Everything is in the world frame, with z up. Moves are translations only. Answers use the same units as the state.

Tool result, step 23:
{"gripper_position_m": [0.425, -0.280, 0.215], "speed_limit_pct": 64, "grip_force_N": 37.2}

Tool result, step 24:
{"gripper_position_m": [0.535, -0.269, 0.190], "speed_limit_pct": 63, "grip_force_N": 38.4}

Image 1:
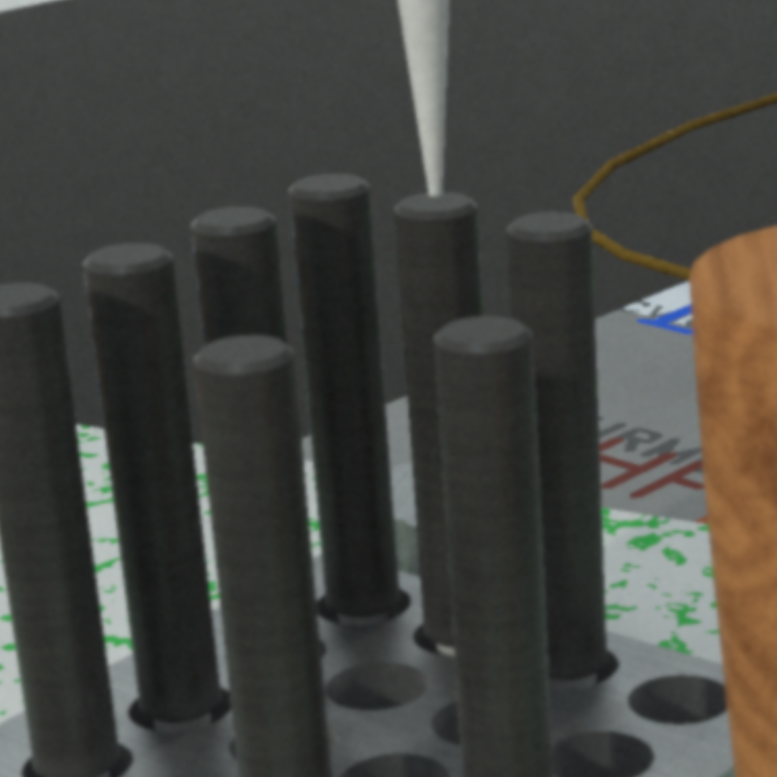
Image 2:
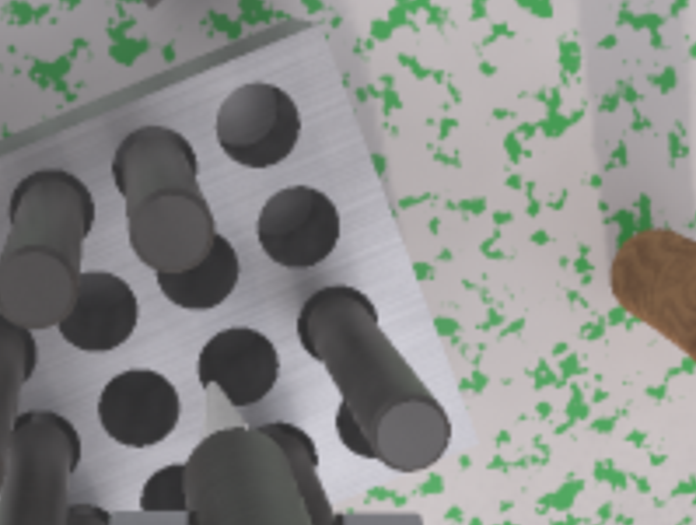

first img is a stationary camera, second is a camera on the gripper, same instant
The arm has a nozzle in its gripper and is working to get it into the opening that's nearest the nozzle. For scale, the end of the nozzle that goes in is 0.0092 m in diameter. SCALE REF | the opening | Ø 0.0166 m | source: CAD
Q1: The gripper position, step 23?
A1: [0.425, -0.280, 0.215]
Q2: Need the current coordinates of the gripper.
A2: [0.535, -0.269, 0.190]
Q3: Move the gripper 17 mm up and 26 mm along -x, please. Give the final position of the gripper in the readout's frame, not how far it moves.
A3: [0.509, -0.269, 0.207]
